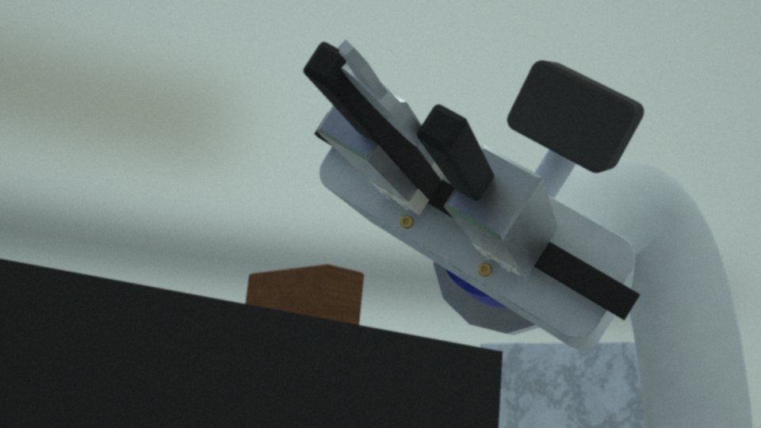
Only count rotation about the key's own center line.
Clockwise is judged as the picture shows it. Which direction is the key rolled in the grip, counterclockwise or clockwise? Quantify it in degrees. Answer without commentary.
Clockwise, 13°

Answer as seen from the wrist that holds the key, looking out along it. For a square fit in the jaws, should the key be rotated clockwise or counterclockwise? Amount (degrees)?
Clockwise, 13°

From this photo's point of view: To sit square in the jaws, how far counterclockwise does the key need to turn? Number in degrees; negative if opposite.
13
